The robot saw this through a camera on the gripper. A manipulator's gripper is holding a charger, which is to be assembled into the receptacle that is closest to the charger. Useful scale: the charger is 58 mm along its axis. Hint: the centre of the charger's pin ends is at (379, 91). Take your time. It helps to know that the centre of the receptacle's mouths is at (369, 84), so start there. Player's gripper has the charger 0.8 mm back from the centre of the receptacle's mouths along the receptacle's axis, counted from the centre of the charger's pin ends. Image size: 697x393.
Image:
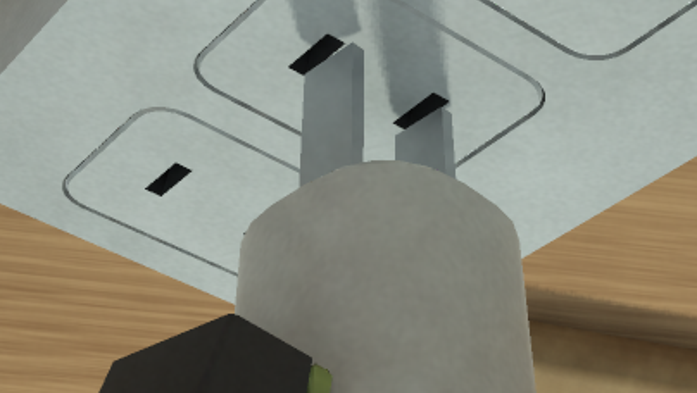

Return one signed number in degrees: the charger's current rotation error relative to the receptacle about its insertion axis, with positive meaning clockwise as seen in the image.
11
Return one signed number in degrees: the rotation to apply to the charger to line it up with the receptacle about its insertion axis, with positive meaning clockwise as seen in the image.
-11
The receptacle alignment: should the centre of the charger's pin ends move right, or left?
left
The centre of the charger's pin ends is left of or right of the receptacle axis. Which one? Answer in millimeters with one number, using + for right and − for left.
1
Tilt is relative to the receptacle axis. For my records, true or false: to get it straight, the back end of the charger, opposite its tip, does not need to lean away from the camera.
False
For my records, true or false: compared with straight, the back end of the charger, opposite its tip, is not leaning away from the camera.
True
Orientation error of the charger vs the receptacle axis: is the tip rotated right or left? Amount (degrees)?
7° left
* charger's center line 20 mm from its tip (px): (381, 265)
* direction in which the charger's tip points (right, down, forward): [-0.09, -0.65, 0.76]
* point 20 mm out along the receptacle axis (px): (339, 264)
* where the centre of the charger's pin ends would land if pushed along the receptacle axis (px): (380, 84)
